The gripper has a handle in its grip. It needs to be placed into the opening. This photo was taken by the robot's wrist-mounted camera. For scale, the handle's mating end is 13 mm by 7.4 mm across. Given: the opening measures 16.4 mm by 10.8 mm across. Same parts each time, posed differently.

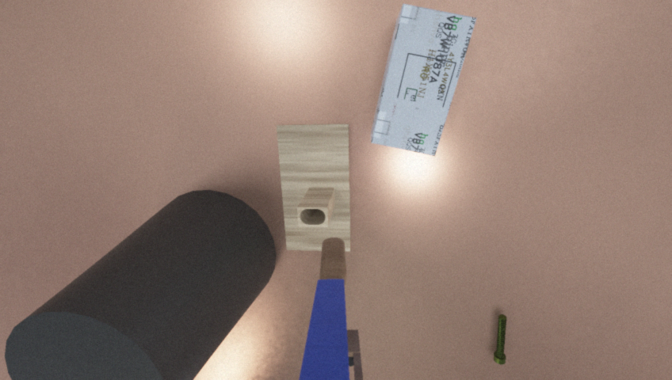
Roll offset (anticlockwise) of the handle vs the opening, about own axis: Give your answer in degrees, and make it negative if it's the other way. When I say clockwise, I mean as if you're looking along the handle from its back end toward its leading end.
0
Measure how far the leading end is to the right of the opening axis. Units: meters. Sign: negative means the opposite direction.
0.0166
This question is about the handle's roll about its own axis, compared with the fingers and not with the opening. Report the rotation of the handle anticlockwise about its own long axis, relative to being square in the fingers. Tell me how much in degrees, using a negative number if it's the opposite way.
0
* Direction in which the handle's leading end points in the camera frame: [-0.01, -0.32, 0.95]

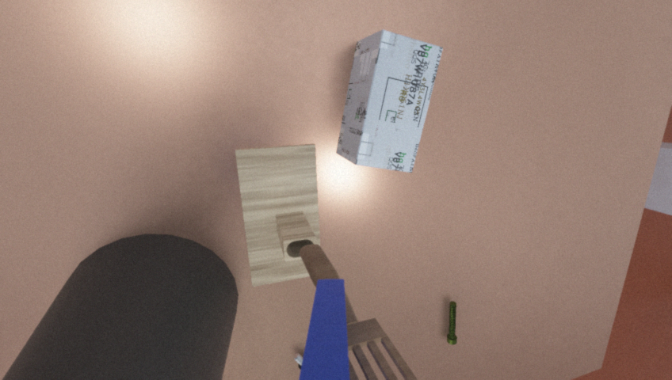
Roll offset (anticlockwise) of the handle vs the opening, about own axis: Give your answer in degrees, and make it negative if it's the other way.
0
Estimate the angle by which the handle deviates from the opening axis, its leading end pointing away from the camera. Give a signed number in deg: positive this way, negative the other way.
2
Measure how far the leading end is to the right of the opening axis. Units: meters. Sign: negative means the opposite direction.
0.0046
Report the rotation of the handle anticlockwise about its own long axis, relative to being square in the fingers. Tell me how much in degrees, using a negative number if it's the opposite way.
0
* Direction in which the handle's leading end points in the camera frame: [-0.31, -0.23, 0.92]

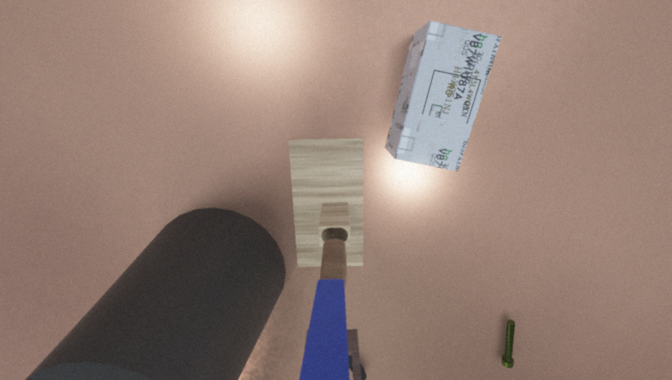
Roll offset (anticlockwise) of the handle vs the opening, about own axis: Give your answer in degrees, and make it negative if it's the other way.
0
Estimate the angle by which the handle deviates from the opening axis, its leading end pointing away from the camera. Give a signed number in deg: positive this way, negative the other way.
0
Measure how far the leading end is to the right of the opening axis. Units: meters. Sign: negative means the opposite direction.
0.0000
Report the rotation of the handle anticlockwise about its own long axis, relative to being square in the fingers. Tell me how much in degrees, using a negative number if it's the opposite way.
0
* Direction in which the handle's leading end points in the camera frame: [0.01, -0.30, 0.95]

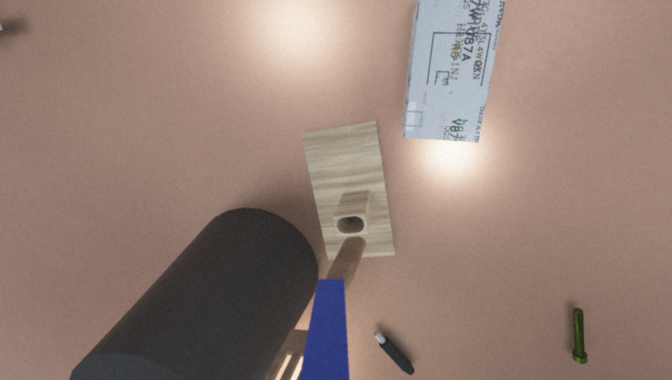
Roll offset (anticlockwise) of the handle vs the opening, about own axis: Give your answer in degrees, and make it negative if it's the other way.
-1
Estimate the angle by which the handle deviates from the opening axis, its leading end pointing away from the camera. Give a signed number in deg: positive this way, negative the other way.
-3
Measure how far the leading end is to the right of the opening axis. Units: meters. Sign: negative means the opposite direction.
0.0057
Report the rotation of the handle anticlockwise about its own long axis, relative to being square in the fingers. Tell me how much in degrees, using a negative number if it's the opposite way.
8
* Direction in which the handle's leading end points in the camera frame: [0.28, -0.34, 0.90]

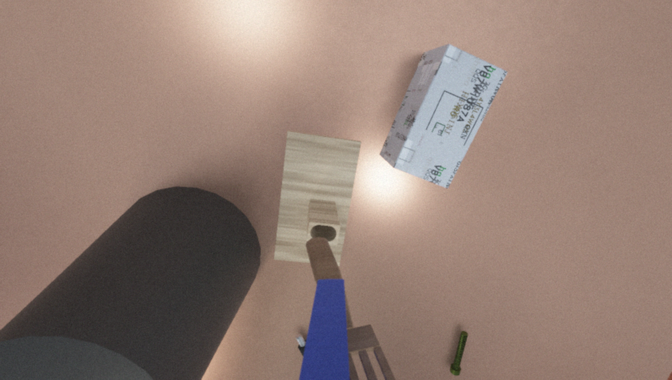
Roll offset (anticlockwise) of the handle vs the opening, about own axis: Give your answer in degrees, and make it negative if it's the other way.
12
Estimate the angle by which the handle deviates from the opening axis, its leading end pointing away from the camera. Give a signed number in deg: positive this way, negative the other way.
-1
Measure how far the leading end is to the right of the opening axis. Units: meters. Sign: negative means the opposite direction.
-0.0048
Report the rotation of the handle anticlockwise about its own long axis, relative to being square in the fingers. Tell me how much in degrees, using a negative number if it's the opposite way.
2
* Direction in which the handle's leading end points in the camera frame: [-0.22, -0.32, 0.92]

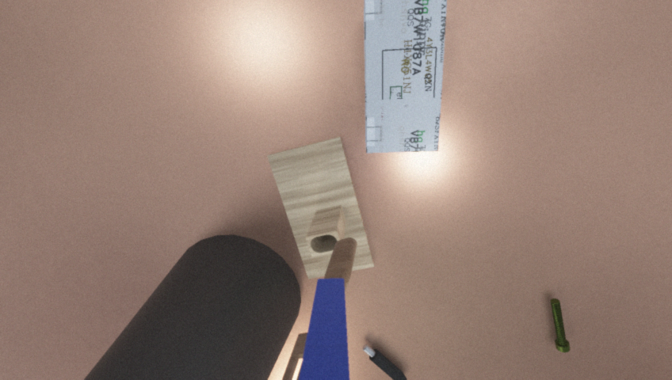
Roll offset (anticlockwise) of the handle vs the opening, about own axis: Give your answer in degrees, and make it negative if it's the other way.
4
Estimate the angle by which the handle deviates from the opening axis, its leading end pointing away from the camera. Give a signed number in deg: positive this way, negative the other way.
-1
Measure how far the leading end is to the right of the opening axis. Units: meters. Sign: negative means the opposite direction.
0.0132
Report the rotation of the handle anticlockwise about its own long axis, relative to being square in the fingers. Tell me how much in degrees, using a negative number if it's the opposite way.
17
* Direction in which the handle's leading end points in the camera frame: [0.16, -0.31, 0.94]

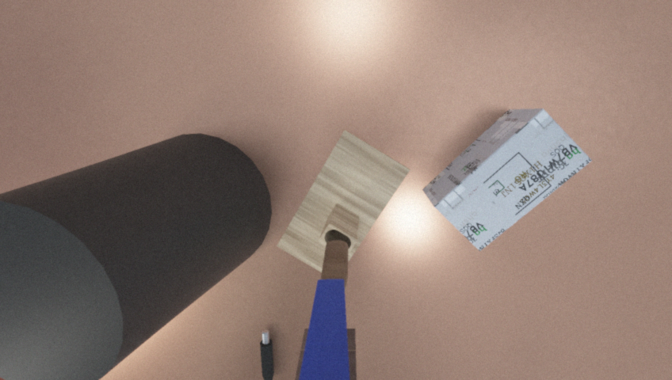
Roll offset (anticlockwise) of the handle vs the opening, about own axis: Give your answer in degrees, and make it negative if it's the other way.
32
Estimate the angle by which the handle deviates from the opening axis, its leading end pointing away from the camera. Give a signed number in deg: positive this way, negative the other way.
-1
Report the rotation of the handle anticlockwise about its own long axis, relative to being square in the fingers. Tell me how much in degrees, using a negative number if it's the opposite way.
0
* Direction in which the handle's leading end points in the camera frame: [0.04, -0.28, 0.96]
